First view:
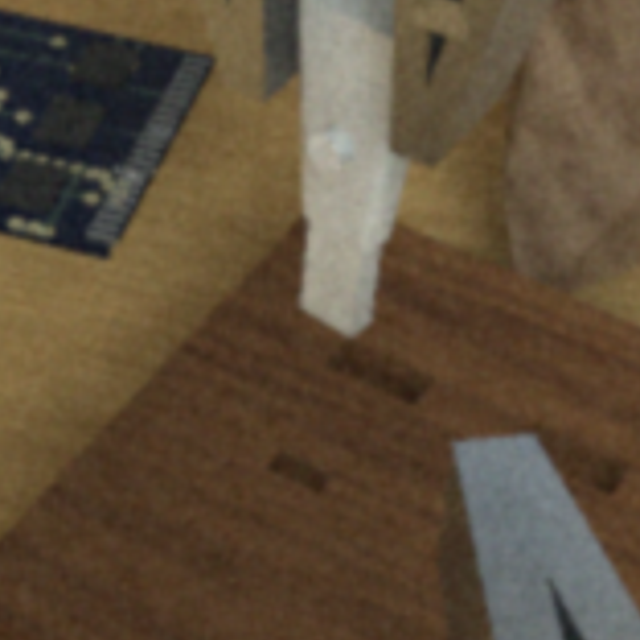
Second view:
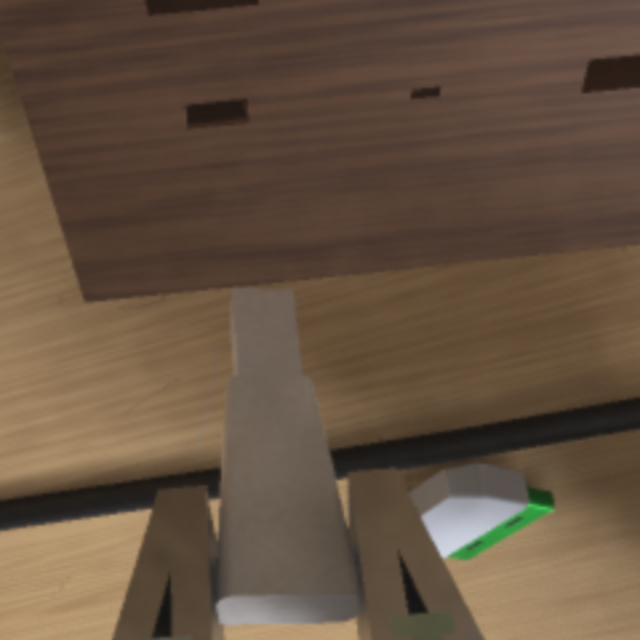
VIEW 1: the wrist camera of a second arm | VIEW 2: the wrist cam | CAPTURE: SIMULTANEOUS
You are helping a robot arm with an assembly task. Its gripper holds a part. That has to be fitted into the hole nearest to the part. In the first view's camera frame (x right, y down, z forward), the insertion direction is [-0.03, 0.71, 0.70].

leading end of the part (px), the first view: [335, 316]
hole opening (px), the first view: [299, 468]
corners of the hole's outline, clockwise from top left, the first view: [280, 447], [334, 472], [319, 490], [265, 464]
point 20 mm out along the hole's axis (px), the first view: [314, 325]
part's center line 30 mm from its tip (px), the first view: [367, 40]
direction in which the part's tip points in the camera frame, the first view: [-0.04, 0.75, 0.66]
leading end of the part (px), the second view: [260, 296]
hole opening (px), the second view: [215, 114]
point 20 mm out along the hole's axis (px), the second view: [231, 265]
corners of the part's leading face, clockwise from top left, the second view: [231, 287], [293, 289], [288, 306], [228, 304]
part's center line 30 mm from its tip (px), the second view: [285, 571]
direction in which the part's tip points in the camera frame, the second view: [-0.09, -0.85, 0.52]
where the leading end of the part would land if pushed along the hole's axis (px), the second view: [240, 119]
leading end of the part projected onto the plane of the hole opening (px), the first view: [316, 486]
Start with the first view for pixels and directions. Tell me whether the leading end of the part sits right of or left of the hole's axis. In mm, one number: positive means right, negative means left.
1.9
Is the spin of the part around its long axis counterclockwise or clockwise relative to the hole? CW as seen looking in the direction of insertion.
clockwise
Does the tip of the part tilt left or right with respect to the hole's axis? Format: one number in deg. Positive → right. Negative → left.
0
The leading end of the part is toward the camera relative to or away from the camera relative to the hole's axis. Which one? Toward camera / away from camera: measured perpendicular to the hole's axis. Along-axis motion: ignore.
toward
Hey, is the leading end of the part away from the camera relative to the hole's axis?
no
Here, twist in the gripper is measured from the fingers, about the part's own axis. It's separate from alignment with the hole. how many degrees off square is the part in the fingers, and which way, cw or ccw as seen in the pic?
11° cw
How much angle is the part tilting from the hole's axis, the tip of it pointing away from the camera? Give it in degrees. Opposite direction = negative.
-3
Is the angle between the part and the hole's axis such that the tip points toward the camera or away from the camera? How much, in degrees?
toward, 3°
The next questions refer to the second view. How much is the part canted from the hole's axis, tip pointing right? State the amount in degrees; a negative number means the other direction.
1
